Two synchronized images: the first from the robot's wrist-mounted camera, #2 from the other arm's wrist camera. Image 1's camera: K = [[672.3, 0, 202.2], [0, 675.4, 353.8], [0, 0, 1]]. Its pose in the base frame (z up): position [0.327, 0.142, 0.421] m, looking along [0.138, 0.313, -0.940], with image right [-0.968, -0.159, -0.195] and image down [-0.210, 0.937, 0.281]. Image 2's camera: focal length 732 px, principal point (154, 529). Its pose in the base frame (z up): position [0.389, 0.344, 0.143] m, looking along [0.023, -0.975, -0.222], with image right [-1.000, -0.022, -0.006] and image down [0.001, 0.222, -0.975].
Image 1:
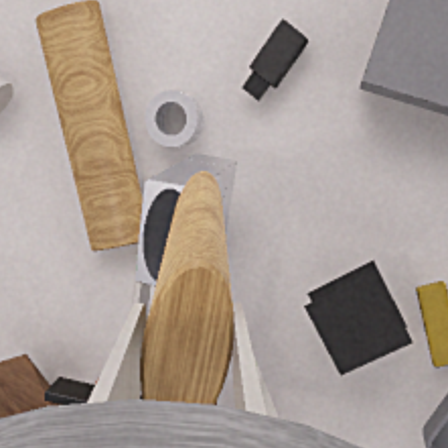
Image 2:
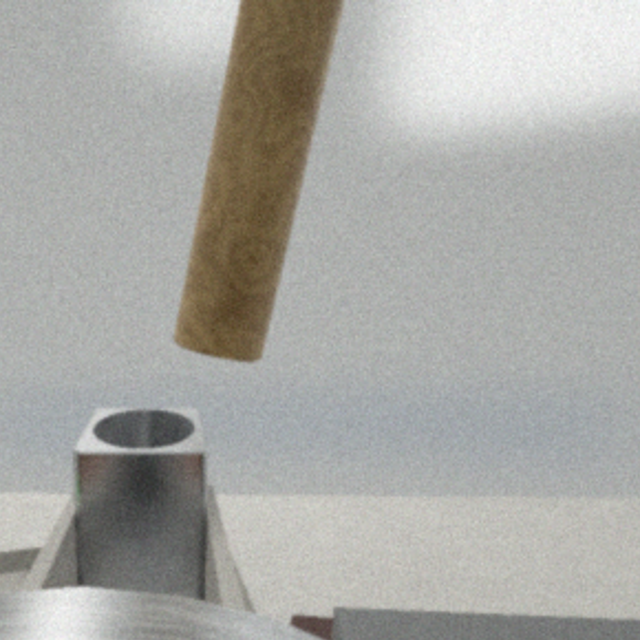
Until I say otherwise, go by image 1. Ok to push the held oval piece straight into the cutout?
Not yet. Tilt the held oval piece's back end 11 degrees to the left, pivoting on its leading end. Shift the held oval piece 0.0171 m to the left and 0.0102 m toward the bottom of the picture. Then push it straight in.

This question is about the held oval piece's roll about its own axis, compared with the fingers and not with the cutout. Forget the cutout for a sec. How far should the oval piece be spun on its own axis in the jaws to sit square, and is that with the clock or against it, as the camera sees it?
11 degrees against the clock

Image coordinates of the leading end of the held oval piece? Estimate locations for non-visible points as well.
(197, 222)

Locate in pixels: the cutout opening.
(166, 237)

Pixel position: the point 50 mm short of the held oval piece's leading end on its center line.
(194, 251)

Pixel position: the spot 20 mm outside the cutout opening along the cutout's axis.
(153, 248)

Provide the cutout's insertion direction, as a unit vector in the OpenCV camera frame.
[0.21, -0.38, 0.90]

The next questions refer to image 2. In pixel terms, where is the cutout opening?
(144, 426)

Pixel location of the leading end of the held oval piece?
(216, 352)

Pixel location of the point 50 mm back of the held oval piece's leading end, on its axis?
(270, 101)

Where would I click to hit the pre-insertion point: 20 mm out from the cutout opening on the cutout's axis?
(143, 328)

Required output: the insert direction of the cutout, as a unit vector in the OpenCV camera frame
[0.00, 0.95, 0.33]

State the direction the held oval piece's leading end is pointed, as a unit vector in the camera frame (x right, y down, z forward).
[-0.19, 0.94, 0.29]

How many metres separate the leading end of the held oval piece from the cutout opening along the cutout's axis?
0.0140 m

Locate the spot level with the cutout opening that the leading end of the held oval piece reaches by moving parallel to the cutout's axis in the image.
(214, 416)

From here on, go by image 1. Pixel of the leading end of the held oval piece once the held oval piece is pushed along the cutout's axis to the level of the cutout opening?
(203, 215)

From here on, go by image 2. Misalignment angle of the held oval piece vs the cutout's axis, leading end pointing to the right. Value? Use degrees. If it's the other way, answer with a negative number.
-11

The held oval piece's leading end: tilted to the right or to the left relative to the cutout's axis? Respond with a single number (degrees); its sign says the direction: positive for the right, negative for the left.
-11
